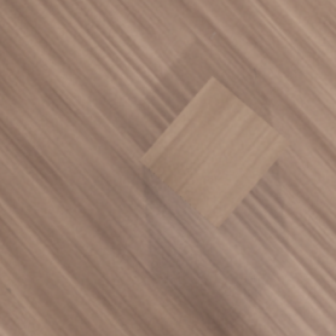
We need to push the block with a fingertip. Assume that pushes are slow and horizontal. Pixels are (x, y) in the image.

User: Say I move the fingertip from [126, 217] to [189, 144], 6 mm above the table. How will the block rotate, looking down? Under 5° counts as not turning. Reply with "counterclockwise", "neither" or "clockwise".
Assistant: clockwise
